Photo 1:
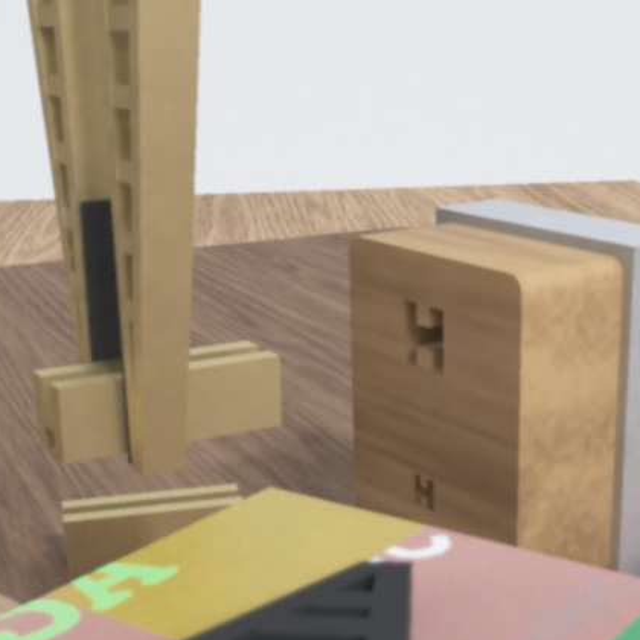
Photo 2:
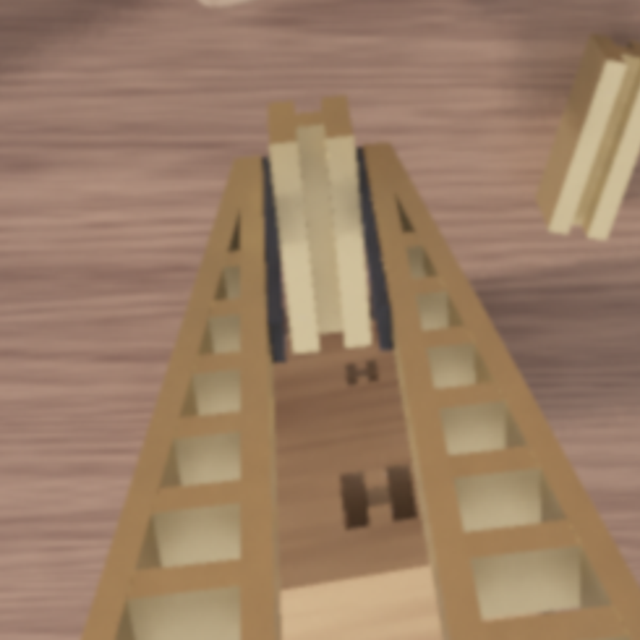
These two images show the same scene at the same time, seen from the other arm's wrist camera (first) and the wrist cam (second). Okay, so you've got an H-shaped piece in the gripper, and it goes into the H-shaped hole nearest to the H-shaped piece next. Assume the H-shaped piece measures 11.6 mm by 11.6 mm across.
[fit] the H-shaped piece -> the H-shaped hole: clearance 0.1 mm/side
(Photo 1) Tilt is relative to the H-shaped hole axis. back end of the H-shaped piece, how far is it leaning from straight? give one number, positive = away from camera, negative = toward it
+3°
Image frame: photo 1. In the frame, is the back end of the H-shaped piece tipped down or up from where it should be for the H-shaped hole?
up
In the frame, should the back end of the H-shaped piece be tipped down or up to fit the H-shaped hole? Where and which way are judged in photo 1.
down
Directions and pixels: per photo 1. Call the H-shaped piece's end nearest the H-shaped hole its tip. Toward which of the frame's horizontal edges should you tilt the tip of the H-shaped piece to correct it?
Toward the top edge
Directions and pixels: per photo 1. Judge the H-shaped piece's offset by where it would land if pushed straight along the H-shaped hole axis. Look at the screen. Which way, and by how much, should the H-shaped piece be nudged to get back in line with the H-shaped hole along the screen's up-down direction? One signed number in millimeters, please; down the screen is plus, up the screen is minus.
-2.3 mm
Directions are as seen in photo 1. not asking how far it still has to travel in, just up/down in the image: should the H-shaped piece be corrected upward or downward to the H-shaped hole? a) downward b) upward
b
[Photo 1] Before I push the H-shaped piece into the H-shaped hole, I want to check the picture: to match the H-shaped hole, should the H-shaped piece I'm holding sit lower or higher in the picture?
higher
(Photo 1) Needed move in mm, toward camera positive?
-1.9 mm
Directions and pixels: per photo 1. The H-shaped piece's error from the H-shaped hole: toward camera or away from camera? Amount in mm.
Toward camera, 1.9 mm.
